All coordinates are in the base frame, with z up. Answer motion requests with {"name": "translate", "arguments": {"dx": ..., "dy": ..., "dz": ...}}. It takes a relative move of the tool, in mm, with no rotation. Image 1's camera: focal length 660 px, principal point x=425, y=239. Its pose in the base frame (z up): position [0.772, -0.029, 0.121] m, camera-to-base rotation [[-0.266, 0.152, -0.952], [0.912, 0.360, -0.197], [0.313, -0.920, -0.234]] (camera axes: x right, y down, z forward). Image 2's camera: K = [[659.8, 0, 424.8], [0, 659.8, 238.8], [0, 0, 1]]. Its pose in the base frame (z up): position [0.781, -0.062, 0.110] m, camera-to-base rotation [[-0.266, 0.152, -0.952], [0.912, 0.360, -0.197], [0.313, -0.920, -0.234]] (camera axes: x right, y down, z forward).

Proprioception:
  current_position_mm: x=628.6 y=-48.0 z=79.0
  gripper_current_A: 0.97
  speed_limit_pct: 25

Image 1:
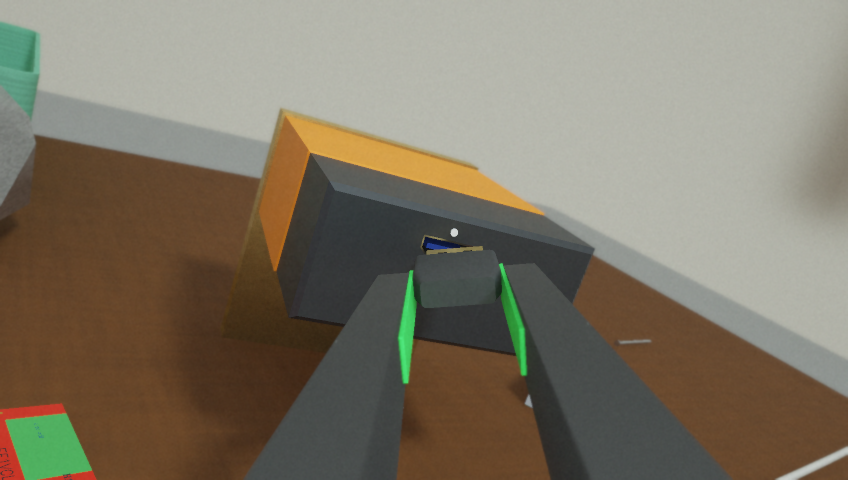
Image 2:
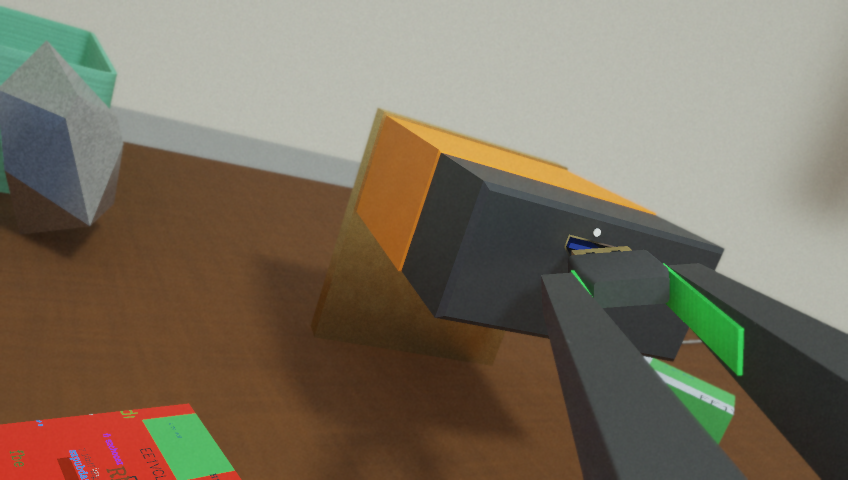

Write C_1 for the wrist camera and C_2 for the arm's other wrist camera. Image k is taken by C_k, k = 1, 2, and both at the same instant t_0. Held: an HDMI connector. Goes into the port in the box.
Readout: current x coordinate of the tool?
628.6
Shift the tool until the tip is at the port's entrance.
{"name": "translate", "arguments": {"dx": -2.5, "dy": -2.8, "dz": 0.0}}
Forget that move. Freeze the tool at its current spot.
{"name": "translate", "arguments": {"dx": 0.0, "dy": 0.0, "dz": 0.0}}
